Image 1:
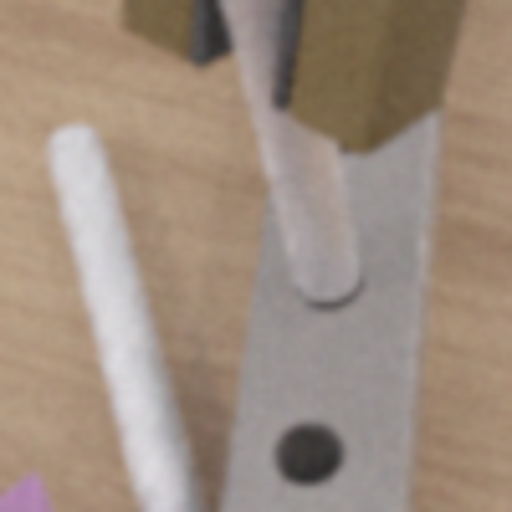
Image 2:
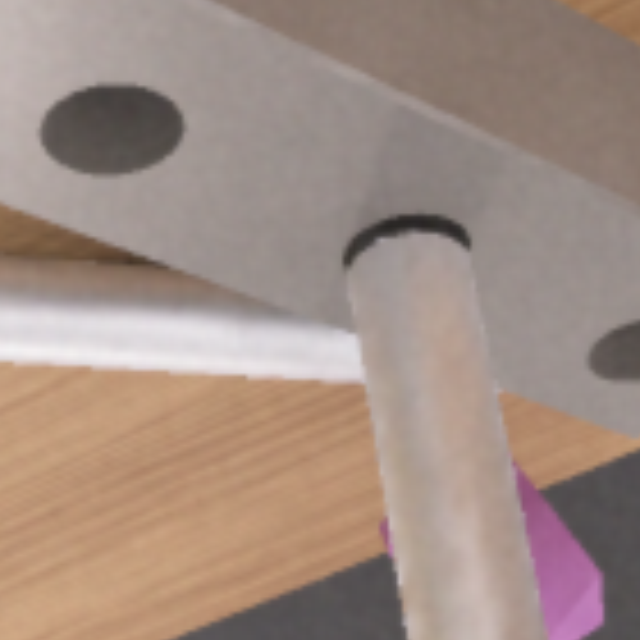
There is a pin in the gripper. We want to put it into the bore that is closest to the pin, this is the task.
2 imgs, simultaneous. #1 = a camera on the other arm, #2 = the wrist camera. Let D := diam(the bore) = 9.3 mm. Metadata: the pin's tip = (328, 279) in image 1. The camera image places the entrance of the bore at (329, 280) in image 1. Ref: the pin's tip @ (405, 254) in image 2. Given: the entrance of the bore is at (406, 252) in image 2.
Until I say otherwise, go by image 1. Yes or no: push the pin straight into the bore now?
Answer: Yes. It's lined up and straight, so guide it straight in.
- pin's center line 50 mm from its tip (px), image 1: (276, 39)
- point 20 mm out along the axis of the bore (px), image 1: (312, 199)
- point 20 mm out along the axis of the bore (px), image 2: (452, 495)
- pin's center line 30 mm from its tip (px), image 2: (477, 634)
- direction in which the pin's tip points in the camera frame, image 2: [-0.14, -0.83, 0.54]
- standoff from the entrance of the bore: 0.2 mm
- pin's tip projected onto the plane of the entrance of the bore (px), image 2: (405, 253)
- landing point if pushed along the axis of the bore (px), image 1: (328, 280)
